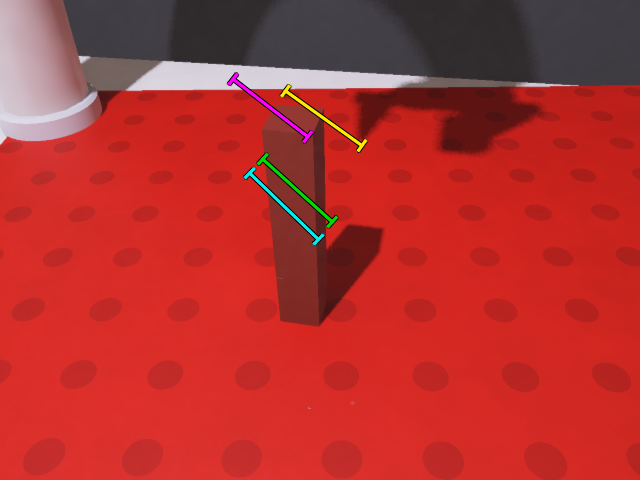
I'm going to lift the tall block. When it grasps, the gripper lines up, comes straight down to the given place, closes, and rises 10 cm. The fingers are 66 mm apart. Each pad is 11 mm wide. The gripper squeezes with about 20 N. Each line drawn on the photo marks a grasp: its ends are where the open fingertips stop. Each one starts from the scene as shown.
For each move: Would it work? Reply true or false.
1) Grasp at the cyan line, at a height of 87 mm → false
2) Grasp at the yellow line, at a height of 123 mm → false
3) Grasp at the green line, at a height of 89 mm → true
